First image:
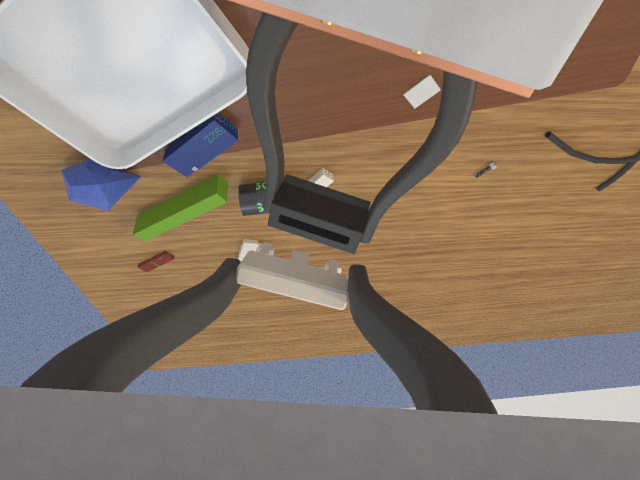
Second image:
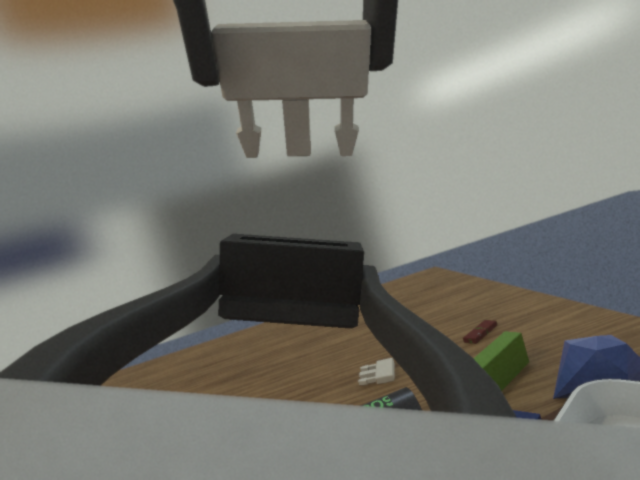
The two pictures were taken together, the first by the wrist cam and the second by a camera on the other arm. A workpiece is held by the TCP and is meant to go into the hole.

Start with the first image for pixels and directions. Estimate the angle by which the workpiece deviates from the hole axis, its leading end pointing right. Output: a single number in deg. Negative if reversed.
-2
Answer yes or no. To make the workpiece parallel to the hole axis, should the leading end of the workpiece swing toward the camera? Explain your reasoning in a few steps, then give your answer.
If it were straight, the workpiece would be seen about 49° from end-on
It's seen about 19° from end-on
Its back end leans 49 - 19 = 30° toward the camera, so its leading end points away from the camera
So: Yes
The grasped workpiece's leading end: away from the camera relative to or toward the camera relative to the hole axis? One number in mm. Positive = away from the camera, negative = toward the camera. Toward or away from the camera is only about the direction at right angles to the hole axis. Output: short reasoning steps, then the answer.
The first image: leading end at (300, 256), hole at (313, 229)
The second image: leading end at (299, 153), hole at (294, 241)
Let g be the gap along the axis, d the offset away from the first image's camera, and s the offset to the right in the first image
s ≈ -1.6 mm
In the first image it looks 13.3 mm out along the axis: 0.7 g + 0.72 d = 13.3
In the second image it looks 28.3 mm out along the axis: 0.98 g + 0.18 d + 0.03 s = 28.3
Solving: g = 31.1 mm, d = -11.7 mm
So: -11.7
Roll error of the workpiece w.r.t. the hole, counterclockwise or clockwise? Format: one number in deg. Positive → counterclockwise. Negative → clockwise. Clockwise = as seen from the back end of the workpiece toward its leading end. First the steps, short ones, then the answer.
Across its leading end, its midline runs from (263, 246) to (336, 265)
Matched to the hole, that would run from (263, 245) to (336, 266)
So it's rolled about 2° counterclockwise
So: 2
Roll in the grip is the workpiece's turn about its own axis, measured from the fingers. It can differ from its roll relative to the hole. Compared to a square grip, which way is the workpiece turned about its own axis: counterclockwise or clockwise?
Clockwise
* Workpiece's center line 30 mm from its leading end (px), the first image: (293, 281)
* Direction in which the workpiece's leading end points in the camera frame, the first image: [0.03, -0.27, 0.96]
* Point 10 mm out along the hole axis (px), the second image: (295, 214)
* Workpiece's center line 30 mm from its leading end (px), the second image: (292, 53)
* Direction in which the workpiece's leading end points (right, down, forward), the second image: [0.03, 0.77, 0.63]
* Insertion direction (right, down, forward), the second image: [-0.07, 0.98, 0.17]
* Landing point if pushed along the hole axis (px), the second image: (294, 247)
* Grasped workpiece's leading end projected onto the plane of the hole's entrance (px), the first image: (316, 213)
